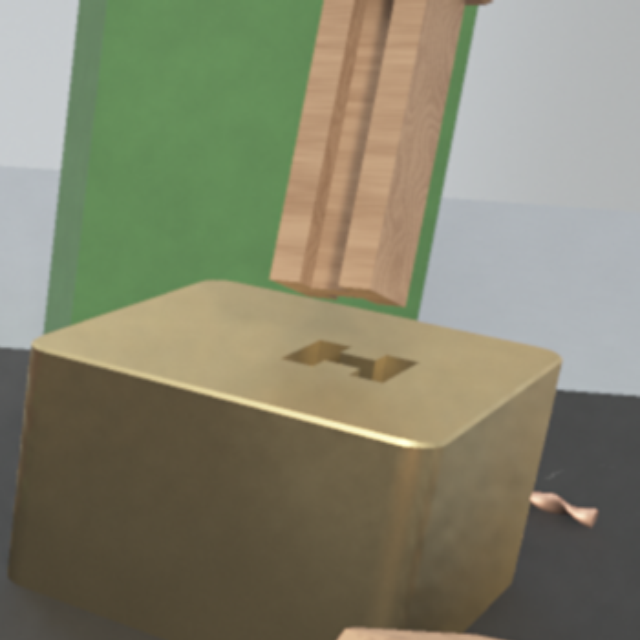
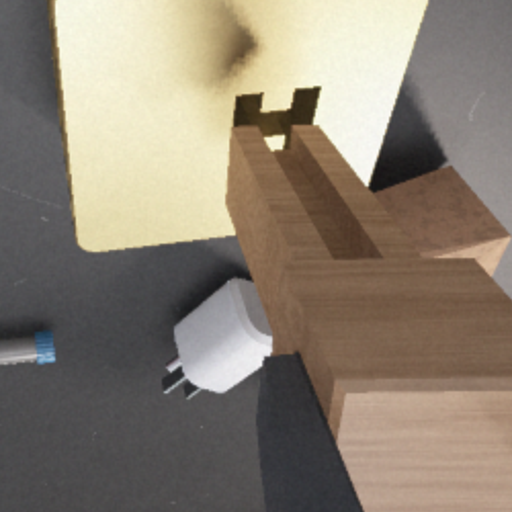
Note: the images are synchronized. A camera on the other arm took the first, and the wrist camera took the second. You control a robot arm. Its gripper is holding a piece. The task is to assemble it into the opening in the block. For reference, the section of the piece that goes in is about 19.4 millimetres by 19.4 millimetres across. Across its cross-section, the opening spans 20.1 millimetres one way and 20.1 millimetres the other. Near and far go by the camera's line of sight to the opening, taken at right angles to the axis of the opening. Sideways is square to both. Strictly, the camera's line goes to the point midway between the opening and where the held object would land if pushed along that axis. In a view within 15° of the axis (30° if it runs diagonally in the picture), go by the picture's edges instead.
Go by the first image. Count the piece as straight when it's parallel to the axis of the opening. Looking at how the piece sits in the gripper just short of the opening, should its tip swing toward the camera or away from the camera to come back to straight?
Its tip should swing 20° away from the camera.

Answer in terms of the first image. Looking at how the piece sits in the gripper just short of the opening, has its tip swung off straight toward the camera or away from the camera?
Its tip has swung 20° toward the camera.

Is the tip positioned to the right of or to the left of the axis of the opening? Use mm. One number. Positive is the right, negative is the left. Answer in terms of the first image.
-4.4

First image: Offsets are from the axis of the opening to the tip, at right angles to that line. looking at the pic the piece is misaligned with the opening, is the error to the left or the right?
to the left

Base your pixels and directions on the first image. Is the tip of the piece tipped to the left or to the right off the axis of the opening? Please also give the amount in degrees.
1 deg left
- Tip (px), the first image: (337, 293)
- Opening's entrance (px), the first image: (350, 360)
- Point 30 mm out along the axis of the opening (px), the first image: (377, 206)
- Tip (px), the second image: (270, 165)
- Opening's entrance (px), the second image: (273, 123)
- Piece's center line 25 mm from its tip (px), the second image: (300, 219)
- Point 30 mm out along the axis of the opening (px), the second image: (315, 216)
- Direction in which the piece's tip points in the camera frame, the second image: [0.01, -0.45, 0.89]
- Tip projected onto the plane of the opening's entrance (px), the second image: (255, 129)
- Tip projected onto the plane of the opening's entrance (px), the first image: (326, 356)
